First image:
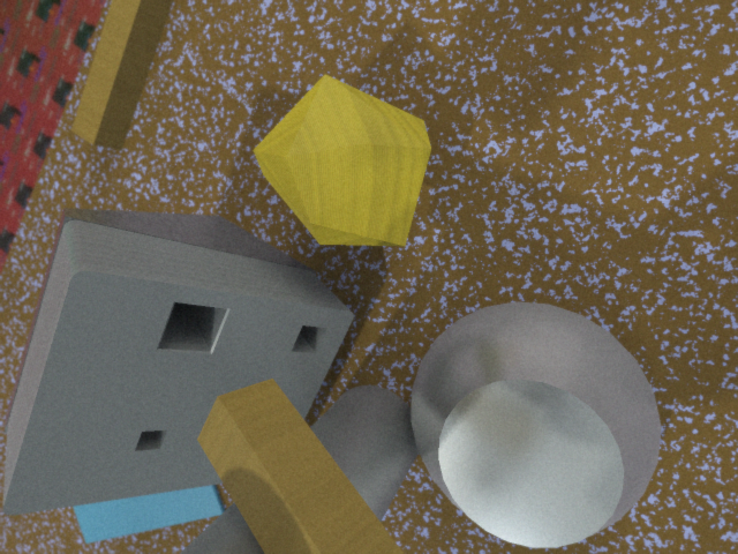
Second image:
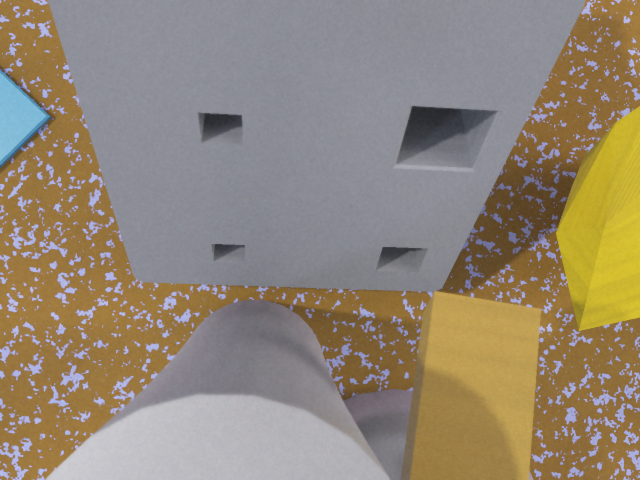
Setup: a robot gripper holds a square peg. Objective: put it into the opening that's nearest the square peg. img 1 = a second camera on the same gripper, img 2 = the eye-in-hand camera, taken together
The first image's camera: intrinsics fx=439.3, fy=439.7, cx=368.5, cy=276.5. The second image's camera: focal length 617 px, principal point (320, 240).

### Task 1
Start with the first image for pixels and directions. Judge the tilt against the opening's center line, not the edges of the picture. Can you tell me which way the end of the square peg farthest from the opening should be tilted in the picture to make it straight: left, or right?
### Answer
Left

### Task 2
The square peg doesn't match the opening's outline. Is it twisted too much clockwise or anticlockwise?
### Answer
anticlockwise

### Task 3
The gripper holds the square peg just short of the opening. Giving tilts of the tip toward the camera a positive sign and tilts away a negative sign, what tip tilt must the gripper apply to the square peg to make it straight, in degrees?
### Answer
-18°

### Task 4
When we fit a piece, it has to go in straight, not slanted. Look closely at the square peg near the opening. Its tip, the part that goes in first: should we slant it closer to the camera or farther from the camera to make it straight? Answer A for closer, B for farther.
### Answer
B

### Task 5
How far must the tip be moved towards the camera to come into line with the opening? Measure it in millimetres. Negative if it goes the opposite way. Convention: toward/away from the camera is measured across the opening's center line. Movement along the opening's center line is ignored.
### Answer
-0.3

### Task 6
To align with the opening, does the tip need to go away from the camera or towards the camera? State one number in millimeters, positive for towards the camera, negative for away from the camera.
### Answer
-0.3

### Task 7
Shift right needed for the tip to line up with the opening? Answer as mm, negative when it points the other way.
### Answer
-0.8

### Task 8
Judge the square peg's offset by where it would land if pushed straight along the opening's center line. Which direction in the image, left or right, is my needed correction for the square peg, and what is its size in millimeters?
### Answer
Left, 0.8 mm

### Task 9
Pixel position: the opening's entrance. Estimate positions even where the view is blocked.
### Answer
(194, 329)

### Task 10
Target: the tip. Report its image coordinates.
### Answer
(235, 408)

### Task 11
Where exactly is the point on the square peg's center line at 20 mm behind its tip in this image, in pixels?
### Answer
(279, 473)

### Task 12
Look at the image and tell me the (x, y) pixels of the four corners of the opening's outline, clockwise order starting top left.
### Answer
(175, 303), (227, 309), (210, 352), (158, 349)

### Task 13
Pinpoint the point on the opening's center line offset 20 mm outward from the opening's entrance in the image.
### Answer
(212, 367)

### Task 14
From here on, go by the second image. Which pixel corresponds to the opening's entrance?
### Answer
(444, 141)

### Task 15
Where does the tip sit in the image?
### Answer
(477, 311)

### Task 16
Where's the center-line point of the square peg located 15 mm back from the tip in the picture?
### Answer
(467, 403)

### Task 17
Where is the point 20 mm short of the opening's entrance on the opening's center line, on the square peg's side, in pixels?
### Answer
(458, 221)

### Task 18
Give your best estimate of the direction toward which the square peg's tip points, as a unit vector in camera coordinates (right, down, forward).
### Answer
[0.18, -0.93, 0.32]

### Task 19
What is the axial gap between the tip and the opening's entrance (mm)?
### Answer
38.1

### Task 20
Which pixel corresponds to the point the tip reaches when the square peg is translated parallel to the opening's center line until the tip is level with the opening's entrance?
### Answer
(447, 142)

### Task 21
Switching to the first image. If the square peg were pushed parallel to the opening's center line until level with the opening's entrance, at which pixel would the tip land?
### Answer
(196, 327)
